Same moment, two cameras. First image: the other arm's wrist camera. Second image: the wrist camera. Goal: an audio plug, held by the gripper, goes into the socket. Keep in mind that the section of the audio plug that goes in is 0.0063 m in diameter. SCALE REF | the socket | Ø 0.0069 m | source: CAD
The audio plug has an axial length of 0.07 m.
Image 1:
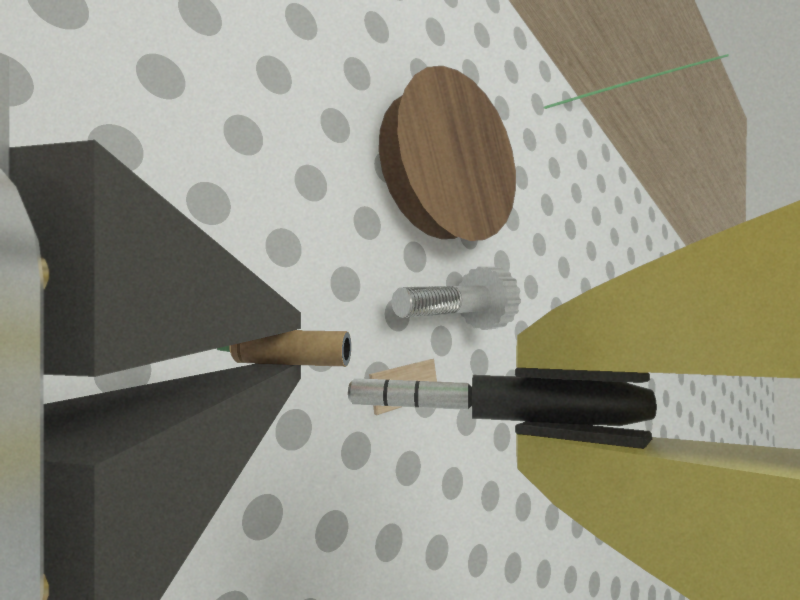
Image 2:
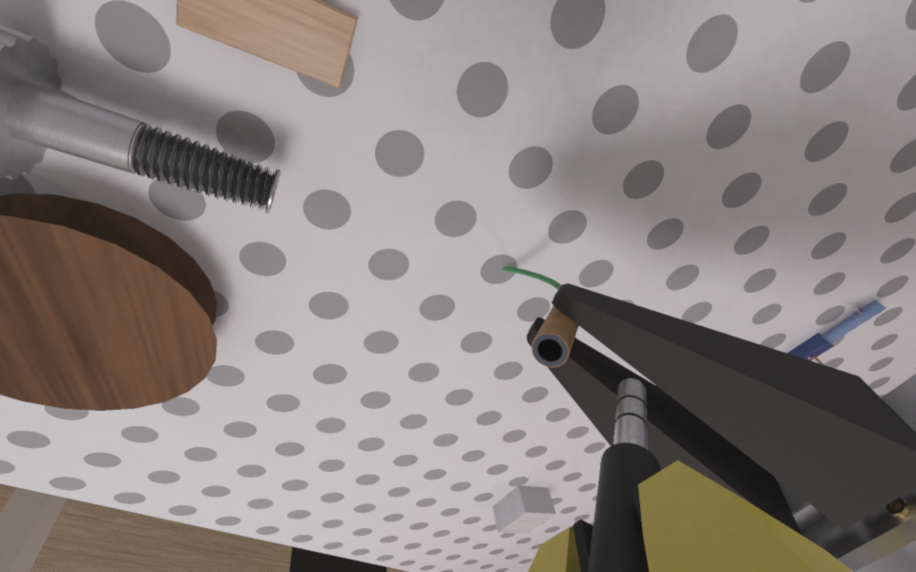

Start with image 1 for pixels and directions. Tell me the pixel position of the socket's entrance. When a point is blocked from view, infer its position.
[346, 348]
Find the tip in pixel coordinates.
[350, 391]
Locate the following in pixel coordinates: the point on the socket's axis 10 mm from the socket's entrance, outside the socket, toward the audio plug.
[379, 349]
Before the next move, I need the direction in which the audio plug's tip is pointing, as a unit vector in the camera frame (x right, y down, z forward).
[-0.99, -0.01, 0.17]
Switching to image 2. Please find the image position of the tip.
[631, 388]
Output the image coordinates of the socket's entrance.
[549, 350]
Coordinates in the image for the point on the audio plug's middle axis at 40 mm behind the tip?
[629, 506]
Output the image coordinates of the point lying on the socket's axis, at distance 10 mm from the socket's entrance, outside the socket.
[542, 366]
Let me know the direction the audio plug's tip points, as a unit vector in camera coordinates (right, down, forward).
[0.38, -0.27, 0.89]
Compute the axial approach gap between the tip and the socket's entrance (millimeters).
7 mm
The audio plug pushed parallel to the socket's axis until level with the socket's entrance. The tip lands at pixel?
[632, 375]
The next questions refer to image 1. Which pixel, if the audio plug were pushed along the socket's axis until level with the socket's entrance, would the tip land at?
[323, 389]
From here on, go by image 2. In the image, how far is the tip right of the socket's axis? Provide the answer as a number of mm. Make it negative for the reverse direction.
22
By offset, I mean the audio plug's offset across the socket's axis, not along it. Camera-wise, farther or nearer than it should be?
Farther
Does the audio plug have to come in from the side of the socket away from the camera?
Yes
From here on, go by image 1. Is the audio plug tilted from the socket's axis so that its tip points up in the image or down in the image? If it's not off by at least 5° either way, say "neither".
neither
